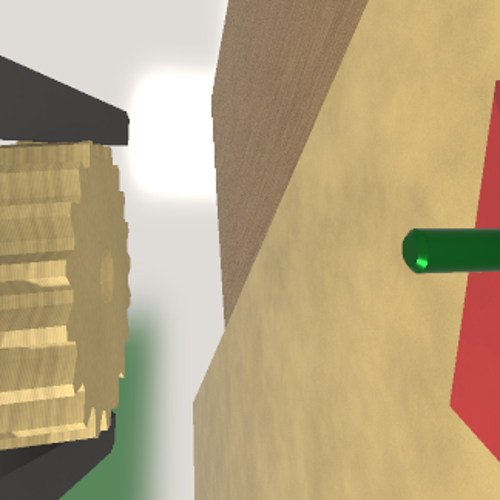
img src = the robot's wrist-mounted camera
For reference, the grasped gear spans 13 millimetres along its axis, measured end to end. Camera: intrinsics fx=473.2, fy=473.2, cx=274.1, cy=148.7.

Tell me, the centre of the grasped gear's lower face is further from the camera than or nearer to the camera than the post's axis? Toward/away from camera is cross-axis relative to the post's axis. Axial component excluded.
nearer
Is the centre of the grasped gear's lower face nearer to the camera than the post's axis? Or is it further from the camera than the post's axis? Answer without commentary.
nearer
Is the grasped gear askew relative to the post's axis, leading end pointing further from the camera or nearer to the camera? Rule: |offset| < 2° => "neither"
nearer
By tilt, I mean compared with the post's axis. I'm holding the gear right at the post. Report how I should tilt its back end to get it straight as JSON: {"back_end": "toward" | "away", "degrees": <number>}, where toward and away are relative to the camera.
{"back_end": "toward", "degrees": 8}
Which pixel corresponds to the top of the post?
(409, 251)
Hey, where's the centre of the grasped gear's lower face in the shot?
(107, 275)
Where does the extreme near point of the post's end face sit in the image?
(418, 250)
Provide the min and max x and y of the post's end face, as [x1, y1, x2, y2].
[401, 235, 418, 267]
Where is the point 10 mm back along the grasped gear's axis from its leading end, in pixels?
(45, 281)
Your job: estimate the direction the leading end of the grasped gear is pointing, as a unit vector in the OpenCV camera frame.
[0.99, -0.05, 0.14]
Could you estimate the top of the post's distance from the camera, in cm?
11.3 cm
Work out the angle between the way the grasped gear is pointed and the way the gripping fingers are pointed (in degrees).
40°
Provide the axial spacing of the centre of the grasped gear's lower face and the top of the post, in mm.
63.8 mm
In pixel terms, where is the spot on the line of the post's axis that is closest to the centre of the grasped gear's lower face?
(112, 255)
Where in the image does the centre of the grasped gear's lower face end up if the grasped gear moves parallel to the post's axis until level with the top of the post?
(435, 268)
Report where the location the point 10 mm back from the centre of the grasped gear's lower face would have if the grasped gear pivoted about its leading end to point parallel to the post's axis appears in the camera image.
(43, 277)
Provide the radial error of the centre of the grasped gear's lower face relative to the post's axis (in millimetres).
10.1 mm
